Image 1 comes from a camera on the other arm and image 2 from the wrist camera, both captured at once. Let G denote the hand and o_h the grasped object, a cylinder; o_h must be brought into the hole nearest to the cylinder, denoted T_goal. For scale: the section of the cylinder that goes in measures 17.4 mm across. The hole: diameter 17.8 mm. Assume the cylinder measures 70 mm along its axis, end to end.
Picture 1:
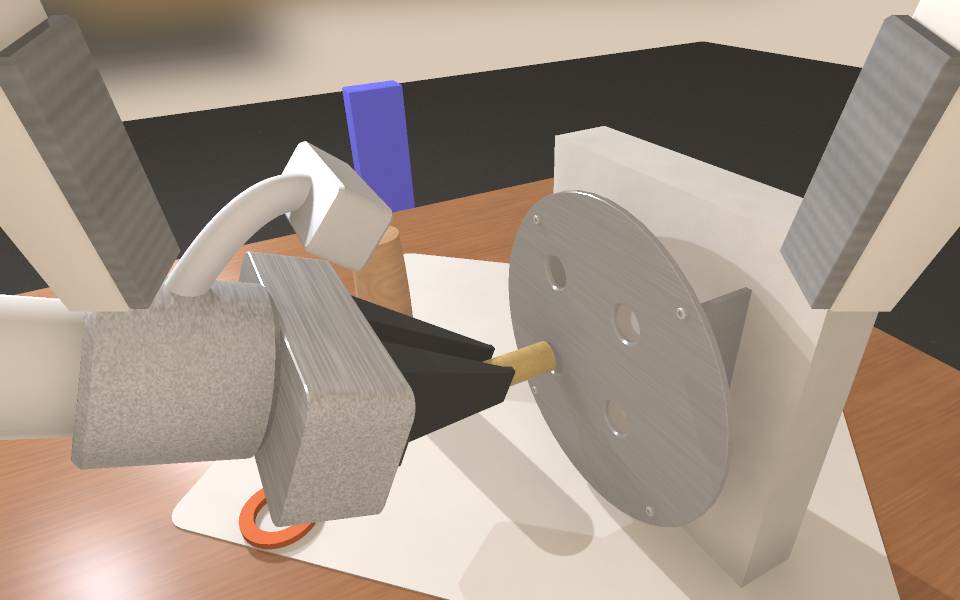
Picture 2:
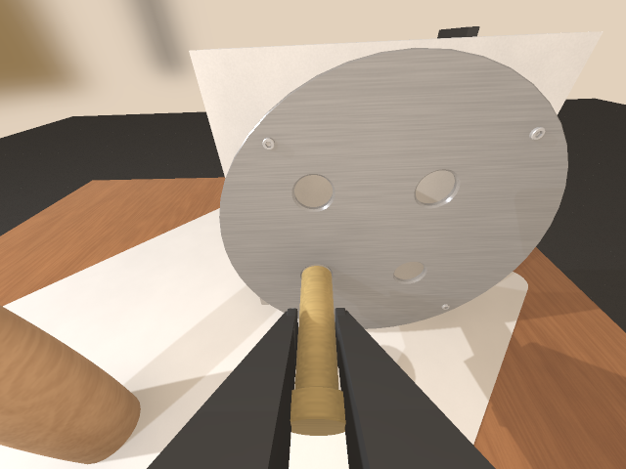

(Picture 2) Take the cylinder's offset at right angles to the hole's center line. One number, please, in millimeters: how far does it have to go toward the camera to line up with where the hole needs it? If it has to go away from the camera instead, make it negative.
-4 mm

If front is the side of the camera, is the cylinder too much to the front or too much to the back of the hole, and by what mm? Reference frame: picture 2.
Too much to the front, 4 mm.
